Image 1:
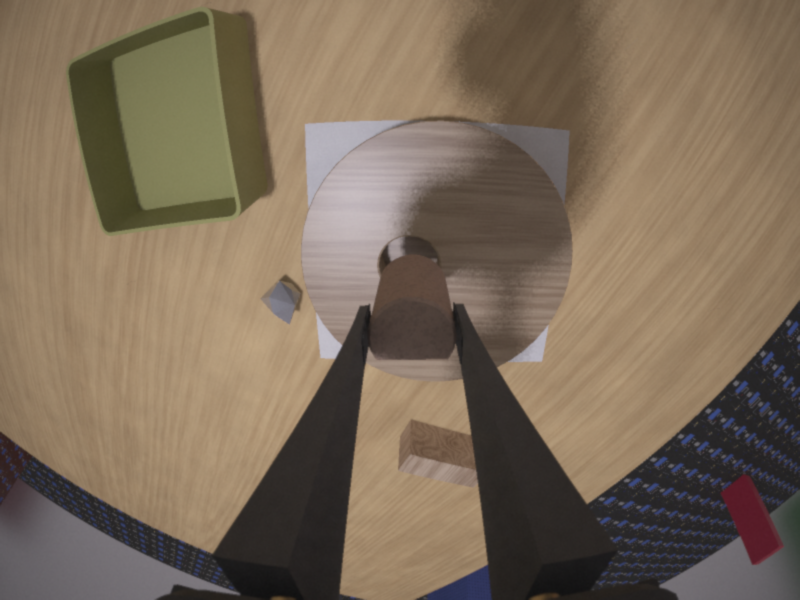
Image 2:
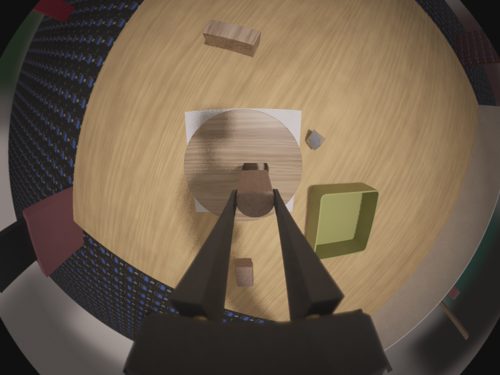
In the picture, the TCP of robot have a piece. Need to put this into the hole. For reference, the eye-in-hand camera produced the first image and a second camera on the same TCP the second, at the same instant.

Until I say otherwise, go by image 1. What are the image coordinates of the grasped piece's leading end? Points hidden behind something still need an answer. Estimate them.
(412, 286)
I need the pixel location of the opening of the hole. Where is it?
(409, 266)
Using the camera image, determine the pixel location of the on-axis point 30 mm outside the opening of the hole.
(407, 285)
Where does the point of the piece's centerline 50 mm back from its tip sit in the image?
(411, 333)
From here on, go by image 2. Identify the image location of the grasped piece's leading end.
(254, 177)
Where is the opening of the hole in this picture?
(255, 170)
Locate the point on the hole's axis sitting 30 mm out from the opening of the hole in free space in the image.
(256, 179)
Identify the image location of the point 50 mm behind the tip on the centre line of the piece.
(255, 199)
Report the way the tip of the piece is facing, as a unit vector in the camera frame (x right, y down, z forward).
[0.00, -0.42, 0.91]
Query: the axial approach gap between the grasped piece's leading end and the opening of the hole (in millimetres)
27 mm
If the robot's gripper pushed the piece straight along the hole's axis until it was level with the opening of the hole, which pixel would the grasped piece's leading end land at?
(253, 169)
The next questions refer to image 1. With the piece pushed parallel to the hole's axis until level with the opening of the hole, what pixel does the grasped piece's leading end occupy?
(413, 268)
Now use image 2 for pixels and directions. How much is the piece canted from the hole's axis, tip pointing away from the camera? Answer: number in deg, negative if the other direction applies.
0
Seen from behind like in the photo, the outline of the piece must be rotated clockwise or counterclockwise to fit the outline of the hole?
clockwise
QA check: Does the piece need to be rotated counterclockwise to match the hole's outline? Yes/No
No
